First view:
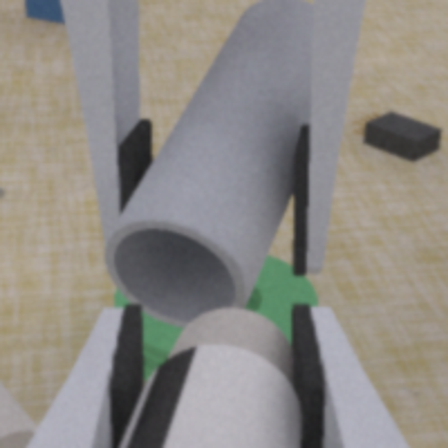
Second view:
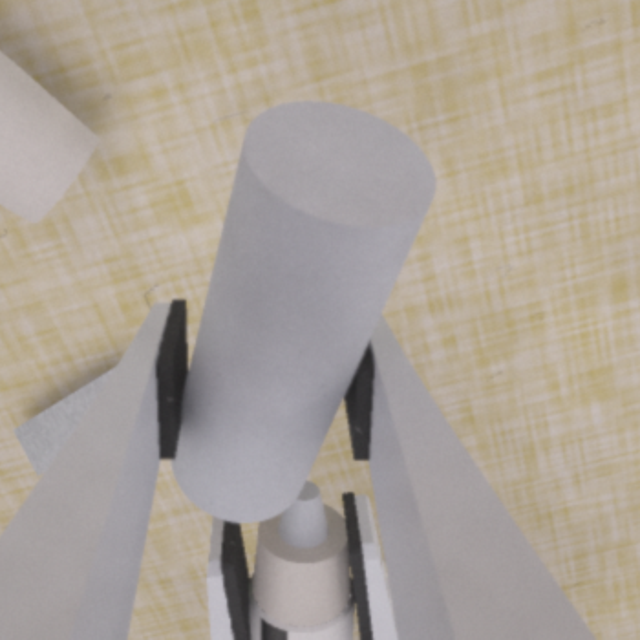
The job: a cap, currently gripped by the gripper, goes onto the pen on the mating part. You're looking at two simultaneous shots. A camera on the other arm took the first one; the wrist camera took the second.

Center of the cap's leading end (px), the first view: (173, 277)
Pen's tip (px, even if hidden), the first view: (241, 334)
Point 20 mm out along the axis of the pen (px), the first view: (257, 269)
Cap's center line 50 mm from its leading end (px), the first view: (279, 69)
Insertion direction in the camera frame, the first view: [-0.13, 0.32, -0.94]
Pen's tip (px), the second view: (304, 490)
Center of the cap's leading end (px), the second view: (239, 457)
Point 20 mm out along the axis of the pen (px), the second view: (307, 375)
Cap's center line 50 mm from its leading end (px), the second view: (325, 204)
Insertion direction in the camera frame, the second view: [-0.01, 0.95, 0.32]
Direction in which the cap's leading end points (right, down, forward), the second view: [-0.21, 0.74, 0.64]
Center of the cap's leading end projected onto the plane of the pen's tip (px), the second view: (239, 504)
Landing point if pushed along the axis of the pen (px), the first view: (161, 304)

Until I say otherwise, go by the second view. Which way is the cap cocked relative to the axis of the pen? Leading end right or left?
Left

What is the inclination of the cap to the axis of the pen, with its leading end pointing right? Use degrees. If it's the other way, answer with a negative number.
-12

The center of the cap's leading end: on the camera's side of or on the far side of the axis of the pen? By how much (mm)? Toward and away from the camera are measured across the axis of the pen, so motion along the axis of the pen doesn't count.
Camera's side, 3.5 mm

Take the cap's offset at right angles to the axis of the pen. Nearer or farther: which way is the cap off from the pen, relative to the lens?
Nearer

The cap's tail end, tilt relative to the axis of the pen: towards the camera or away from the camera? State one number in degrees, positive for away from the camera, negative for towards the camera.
-22

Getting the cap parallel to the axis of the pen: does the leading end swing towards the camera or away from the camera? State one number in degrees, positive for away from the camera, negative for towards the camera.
-22

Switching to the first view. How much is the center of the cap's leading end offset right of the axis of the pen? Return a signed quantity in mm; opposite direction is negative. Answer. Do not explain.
-10.4
